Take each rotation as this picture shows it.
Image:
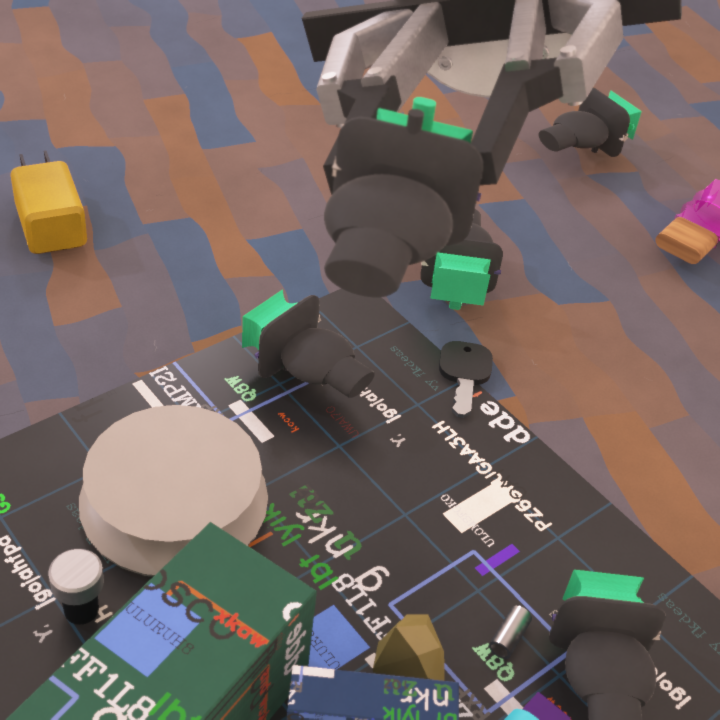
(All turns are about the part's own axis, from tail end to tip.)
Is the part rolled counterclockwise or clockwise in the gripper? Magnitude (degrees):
20.0 deg clockwise
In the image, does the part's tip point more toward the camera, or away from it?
toward
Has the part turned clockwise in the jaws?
yes
